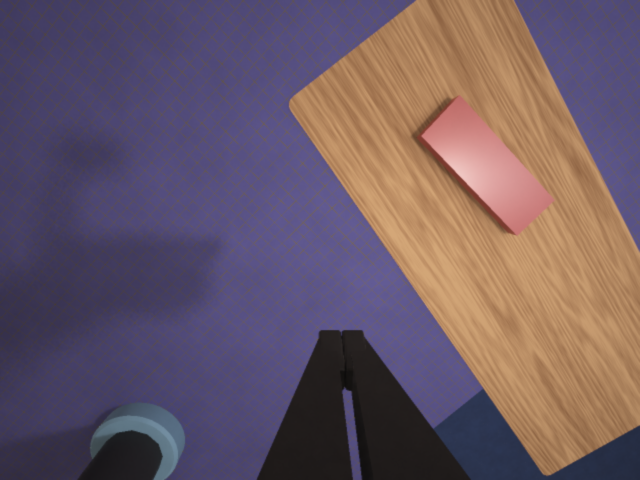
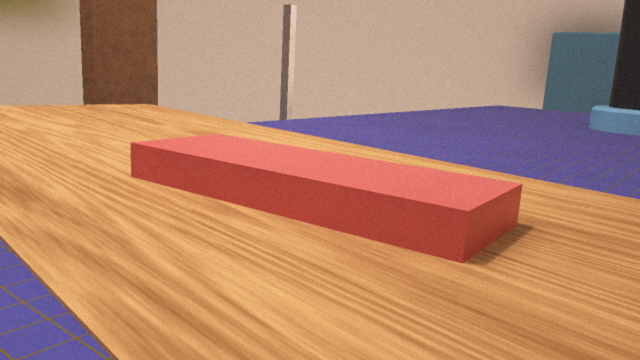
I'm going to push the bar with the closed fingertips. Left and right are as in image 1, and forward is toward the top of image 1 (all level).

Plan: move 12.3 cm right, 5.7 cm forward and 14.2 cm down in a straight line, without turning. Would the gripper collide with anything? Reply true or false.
false
